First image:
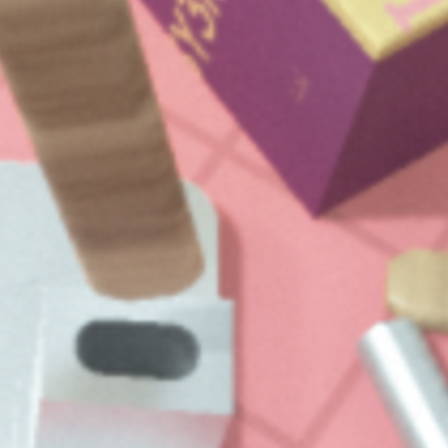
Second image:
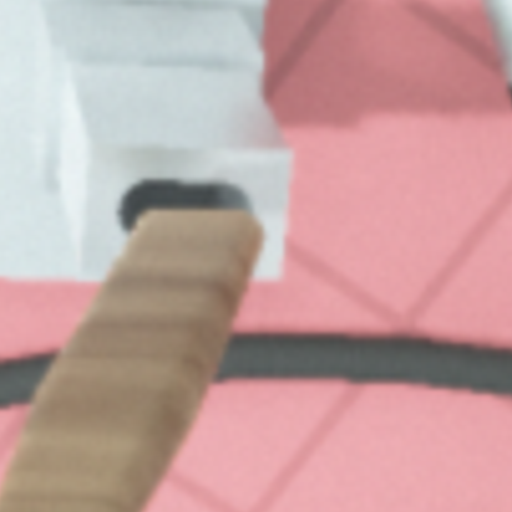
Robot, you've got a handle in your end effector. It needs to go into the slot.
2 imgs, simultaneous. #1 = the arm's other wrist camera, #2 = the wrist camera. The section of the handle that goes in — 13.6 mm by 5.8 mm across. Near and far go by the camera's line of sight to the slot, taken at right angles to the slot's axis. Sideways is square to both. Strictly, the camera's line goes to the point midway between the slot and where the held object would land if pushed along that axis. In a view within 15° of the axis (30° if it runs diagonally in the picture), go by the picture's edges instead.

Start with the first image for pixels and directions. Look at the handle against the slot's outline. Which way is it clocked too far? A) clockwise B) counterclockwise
B
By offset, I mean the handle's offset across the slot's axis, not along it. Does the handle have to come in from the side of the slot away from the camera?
Yes
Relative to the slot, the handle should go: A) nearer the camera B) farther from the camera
A
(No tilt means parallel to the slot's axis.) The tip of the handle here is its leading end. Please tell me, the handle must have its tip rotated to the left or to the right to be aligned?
To the left.
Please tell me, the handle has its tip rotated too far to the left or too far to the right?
Too far to the right.
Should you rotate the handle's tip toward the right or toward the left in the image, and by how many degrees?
Toward the left, 15°
